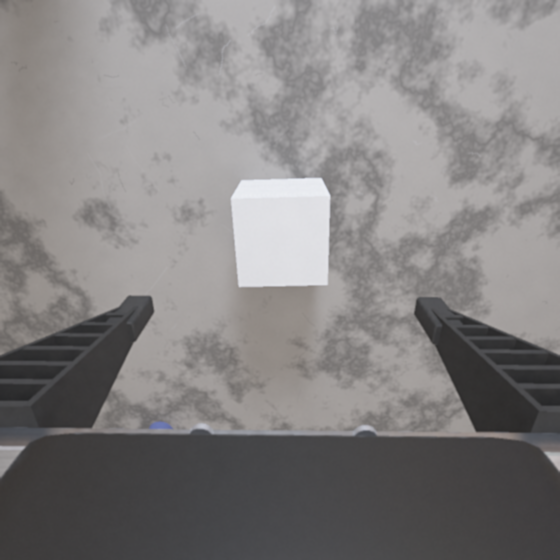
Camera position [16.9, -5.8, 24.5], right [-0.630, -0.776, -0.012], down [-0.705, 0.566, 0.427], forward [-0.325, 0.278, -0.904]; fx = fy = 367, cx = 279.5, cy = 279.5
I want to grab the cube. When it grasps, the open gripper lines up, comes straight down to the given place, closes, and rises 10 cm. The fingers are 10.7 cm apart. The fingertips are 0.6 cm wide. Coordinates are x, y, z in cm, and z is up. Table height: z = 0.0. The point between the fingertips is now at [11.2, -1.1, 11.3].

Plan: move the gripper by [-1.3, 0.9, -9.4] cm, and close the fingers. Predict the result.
It's held firmly, and lifts cleanly.
